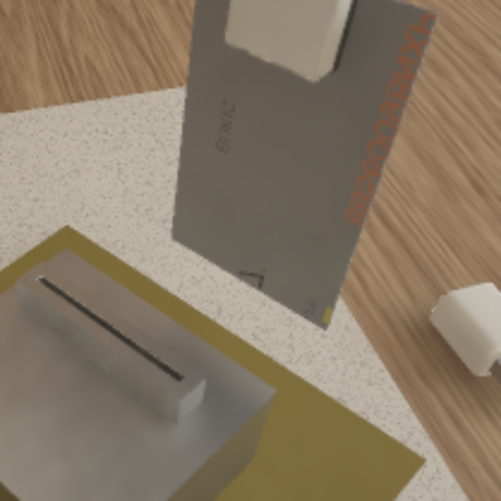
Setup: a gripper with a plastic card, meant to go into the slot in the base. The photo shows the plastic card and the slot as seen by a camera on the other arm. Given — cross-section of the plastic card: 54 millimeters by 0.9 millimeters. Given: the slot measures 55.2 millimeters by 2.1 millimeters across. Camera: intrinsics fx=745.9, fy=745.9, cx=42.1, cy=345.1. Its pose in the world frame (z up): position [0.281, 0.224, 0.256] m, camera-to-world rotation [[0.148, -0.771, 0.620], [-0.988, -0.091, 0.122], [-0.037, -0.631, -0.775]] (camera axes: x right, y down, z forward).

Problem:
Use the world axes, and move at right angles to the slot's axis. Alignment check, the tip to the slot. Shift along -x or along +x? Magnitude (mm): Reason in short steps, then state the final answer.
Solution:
Move right ≈ -36.8 mm, along [-0.07, -1.00, 0.00]
Move to the far side ≈ -17.3 mm, along [1.00, -0.07, 0.00]
x: -36.8 × -0.07 + -17.3 × 1.0 = -14.7 mm
=> 14.7 mm -x
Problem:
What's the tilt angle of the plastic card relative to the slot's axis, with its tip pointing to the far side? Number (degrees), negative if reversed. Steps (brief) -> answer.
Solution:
If it were straight, the plastic card would be seen about 45° from end-on
It's seen about 46° from end-on
Its rear end leans 46 - 45 = 1° to the far side, so its tip points to the near side
=> -1
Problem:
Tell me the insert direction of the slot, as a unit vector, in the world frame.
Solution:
[0.00, 0.00, -1.00]
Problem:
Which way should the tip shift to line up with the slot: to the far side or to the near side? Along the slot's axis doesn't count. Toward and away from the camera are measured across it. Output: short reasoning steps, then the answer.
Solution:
Tip at (244, 281), slot at (106, 325)
Gap along the axis ≈ 7.3 mm
Pushed straight in, it lands at (239, 298)
Its miss has a component of 44.3 px to the far side
Scale that way ≈ 2.56 px/mm
Offset = 44.3 / 2.56 = 17.3 mm
=> Near side
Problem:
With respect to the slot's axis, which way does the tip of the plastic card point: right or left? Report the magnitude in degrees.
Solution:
1 deg right
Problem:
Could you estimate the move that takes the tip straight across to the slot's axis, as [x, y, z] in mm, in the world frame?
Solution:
[-14.7, 38.0, 0.0]
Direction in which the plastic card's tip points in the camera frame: [0.05, 0.65, 0.76]
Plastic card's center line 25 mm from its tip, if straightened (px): (260, 214)
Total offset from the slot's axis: 40.7 mm
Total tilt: 2 deg
